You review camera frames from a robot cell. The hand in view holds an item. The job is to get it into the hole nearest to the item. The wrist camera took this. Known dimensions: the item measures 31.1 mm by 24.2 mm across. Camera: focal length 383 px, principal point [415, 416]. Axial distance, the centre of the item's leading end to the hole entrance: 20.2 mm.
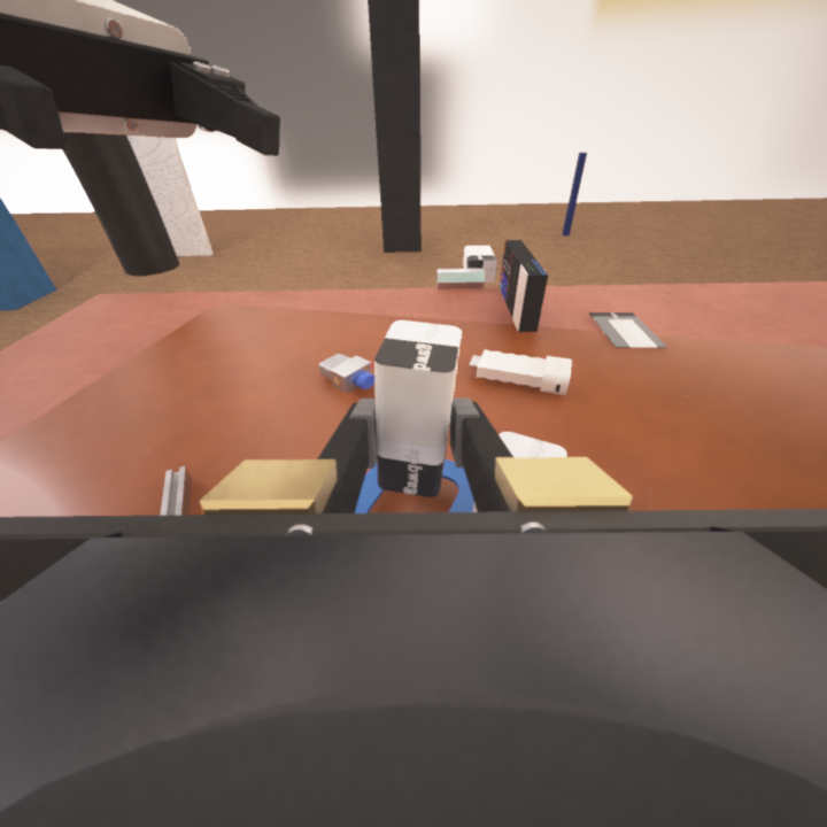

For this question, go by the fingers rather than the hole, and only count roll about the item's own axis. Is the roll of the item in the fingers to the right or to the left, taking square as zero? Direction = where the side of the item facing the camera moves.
left

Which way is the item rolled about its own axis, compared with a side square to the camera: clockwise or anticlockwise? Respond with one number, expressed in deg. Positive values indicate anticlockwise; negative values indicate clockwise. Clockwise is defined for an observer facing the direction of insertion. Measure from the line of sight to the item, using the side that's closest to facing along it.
-8

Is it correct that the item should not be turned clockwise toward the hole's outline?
No

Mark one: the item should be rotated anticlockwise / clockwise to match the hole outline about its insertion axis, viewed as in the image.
clockwise

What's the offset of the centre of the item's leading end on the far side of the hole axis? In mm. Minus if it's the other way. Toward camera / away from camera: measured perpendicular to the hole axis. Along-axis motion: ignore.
1.9

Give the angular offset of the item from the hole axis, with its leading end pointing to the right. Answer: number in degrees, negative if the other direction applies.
-3

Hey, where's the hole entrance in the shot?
[414, 500]

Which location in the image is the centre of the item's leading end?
[413, 465]

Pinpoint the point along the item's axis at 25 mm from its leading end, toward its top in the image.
[416, 417]

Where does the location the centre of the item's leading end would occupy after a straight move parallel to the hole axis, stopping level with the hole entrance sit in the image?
[414, 497]
